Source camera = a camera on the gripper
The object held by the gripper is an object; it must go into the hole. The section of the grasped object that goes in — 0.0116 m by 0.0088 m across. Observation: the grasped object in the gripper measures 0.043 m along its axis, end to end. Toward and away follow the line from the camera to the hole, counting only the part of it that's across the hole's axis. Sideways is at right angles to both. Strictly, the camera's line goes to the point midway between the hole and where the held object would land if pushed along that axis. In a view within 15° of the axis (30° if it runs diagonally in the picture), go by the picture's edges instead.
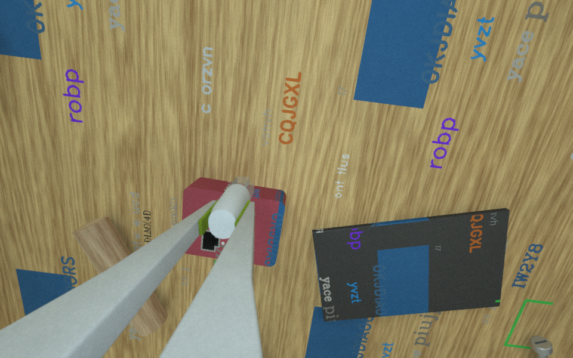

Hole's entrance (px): [208, 240]
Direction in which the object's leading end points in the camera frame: [0.03, -0.30, 0.95]
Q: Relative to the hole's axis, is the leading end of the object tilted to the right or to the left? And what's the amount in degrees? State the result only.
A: 1° left
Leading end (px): [243, 186]
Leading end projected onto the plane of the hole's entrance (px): [246, 182]
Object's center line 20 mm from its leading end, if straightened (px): [235, 200]
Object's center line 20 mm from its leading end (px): [235, 201]
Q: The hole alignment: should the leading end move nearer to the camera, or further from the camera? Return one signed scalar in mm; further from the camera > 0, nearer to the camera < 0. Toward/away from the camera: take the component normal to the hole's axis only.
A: 44
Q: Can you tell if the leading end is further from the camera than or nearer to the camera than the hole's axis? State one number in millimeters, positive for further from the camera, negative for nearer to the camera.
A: -44
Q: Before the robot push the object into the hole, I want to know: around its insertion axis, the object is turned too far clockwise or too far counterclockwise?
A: Too far counterclockwise
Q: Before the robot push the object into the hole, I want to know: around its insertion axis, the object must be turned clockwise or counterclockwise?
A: Clockwise
